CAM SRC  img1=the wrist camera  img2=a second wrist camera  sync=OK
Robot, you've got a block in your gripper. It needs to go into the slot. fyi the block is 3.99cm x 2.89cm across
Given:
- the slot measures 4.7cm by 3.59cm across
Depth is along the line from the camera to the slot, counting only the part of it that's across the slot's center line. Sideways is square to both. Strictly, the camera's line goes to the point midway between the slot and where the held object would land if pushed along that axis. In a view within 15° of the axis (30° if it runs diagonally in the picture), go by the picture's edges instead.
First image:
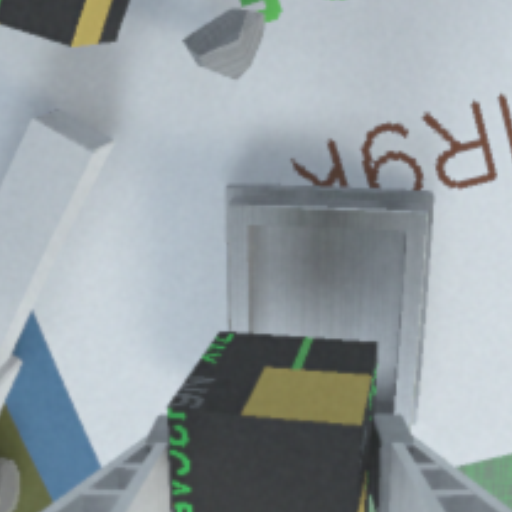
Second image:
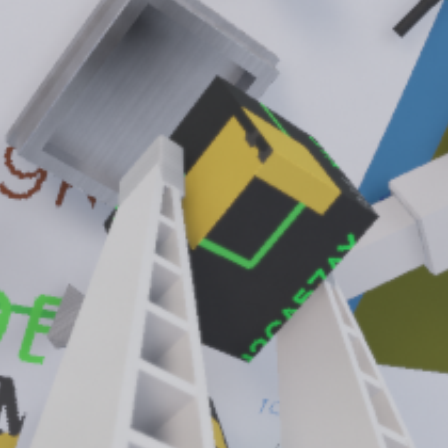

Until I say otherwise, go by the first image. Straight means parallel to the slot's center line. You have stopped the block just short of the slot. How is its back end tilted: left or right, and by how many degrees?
Left, 5°

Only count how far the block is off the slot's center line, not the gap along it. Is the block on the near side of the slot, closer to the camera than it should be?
No

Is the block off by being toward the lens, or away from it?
Away from the lens, 5.8 mm.

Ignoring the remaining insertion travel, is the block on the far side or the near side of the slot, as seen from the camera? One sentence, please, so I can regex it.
It is on the far side.

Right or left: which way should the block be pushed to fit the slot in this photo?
It should be pushed to the right.

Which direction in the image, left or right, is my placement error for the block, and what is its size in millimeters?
Left, 2.4 mm

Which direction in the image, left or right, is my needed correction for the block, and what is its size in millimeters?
Right, 2.4 mm
